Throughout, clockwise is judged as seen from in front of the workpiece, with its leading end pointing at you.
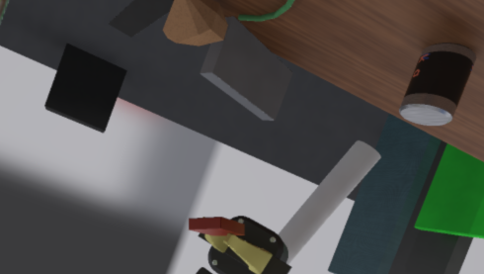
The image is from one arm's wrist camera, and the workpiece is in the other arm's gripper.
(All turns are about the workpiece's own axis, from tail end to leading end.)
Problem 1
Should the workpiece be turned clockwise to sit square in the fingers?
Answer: yes
